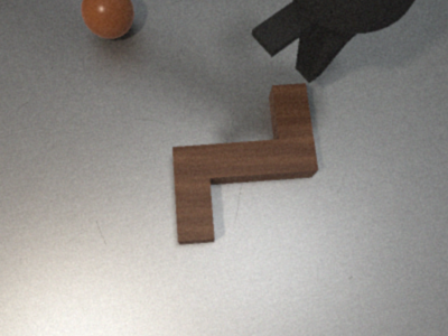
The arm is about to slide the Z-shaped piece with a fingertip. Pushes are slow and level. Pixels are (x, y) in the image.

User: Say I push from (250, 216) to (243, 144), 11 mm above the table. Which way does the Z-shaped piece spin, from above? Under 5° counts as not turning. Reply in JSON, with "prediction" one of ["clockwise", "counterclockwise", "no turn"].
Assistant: {"prediction": "no turn"}
